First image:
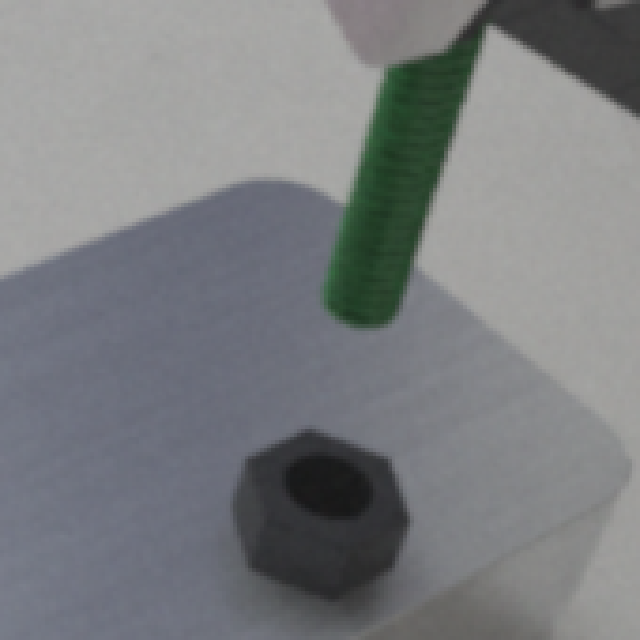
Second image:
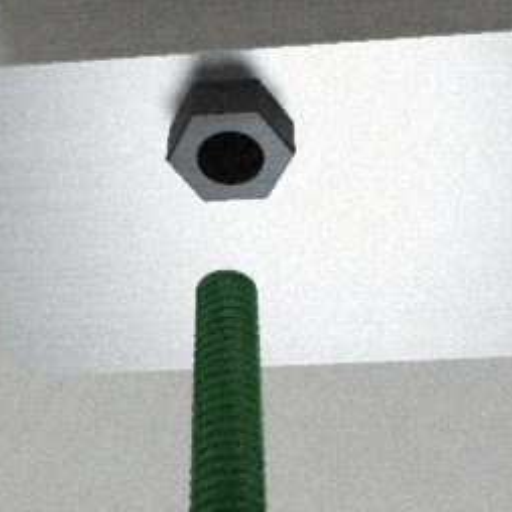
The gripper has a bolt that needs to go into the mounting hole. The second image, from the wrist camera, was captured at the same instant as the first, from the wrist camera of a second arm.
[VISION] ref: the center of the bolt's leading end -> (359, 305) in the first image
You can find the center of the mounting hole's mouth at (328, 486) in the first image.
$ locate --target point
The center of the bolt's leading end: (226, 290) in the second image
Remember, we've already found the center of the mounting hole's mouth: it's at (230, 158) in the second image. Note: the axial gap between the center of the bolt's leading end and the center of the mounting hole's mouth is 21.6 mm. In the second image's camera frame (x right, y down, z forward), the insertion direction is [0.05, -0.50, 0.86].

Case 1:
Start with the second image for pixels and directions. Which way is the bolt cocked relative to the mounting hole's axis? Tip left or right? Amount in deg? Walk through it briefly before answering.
Tip at (226, 290)
20 mm back along its center line: (227, 424)
If it were straight, that would be at (223, 424)
The difference has a component of 4.2 px right
At about 9.24 px/mm, that's 4.2 / 9.24 = 0.5 mm
Its back end leans asin(0.5 / 20) = 1° that way, so its tip points left
=> 1° left
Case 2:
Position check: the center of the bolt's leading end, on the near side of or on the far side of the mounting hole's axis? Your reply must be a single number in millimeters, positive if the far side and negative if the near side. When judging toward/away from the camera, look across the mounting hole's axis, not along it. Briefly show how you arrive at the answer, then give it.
The second image: tip at (226, 290), mounting hole at (230, 158)
The first image: tip at (359, 305), mounting hole at (328, 486)
Let g be the gap along the axis, d the offset away from the second image's camera, and s the offset to the right in the second image
s ≈ 0.0 mm
In the second image it looks 16.2 mm out along the axis: 0.62 g + 0.79 d = 16.2
In the first image it looks -2.7 mm across the axis (right is positive): -0.76 d - 0.65 s = -2.7
Solving: g = 21.6 mm, d = 3.6 mm
=> +3.6
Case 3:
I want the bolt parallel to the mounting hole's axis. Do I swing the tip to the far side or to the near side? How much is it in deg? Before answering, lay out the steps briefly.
Tip at (226, 290)
20 mm back along its center line: (227, 424)
If it were straight, that would be at (223, 424)
The difference has a component of 0.0 px to the near side
At about 6.21 px/mm, that's 0.0 / 6.21 = 0.0 mm
Its back end leans asin(0.0 / 20) = 0° that way
=> 0°
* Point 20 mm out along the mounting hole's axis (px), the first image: (377, 340)
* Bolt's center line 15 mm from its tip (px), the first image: (395, 182)
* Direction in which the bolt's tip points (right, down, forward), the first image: [-0.12, 0.67, 0.74]
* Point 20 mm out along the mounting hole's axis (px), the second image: (227, 259)
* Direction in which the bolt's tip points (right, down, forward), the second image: [0.03, -0.50, 0.87]
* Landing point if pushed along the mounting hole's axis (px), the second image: (229, 179)
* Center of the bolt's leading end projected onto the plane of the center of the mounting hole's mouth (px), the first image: (308, 463)
